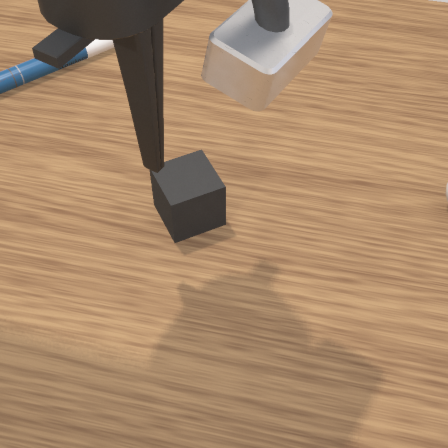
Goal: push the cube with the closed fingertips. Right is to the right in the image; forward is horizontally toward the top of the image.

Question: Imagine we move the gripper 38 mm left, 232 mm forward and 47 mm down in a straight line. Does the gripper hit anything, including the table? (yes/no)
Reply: no
